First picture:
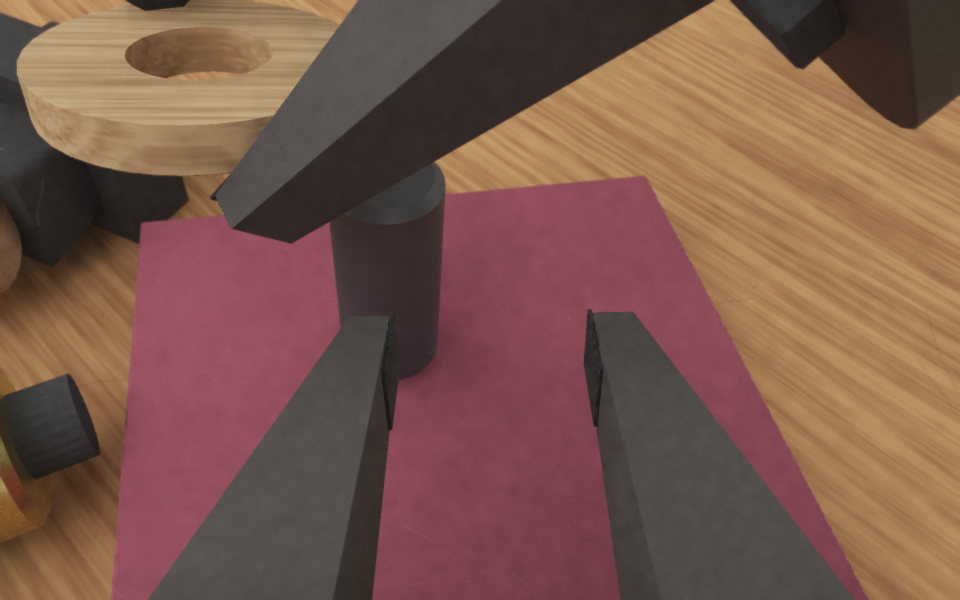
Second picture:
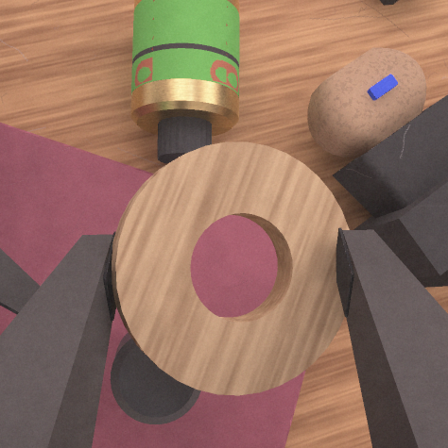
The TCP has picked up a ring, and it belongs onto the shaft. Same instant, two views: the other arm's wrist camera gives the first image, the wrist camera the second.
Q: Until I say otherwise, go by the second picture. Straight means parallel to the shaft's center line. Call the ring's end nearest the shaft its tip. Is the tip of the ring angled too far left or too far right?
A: Too far left
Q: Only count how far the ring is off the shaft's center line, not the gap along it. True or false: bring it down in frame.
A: True
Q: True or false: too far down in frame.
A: False
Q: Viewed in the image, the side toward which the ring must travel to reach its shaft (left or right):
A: Left
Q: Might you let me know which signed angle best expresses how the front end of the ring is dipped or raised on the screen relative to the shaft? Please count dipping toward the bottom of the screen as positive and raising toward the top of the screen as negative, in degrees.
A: -5.9°
